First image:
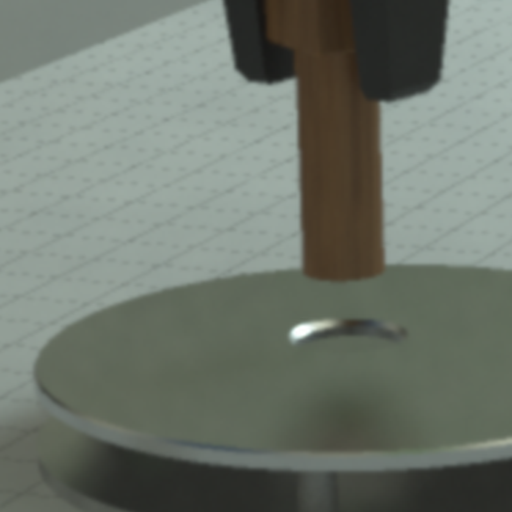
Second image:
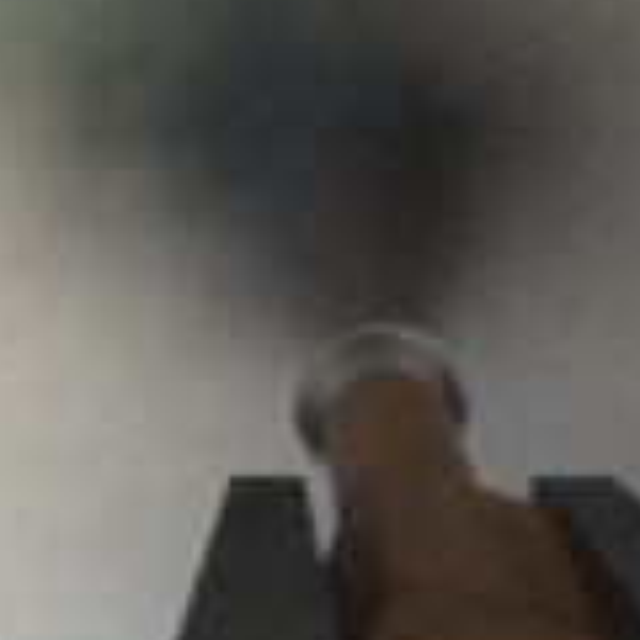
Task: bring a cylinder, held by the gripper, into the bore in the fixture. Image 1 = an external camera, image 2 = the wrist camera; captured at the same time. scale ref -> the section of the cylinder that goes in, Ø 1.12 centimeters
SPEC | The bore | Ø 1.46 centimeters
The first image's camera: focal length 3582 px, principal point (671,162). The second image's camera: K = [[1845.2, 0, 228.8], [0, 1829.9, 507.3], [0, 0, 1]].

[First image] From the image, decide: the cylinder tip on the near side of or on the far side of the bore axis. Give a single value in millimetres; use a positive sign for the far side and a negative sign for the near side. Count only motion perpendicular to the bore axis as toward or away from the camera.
-0.9
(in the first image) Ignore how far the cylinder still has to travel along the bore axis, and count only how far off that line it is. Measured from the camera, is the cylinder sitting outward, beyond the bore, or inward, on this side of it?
Inward
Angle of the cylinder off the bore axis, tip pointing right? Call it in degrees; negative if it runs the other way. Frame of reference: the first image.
0
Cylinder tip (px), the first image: (343,270)
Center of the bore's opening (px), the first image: (348,335)
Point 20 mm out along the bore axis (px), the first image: (345,192)
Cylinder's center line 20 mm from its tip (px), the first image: (339,125)
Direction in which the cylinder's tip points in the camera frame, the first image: [0.01, 0.97, 0.23]
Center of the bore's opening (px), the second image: (381,410)
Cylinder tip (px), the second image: (387,430)
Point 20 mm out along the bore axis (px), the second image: (399,482)
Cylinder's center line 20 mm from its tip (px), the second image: (408,509)
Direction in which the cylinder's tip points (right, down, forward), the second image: [0.00, -0.34, 0.94]
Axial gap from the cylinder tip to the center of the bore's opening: 9.3 mm
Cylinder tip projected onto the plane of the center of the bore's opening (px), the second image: (379,399)
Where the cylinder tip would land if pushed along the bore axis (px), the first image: (345,337)
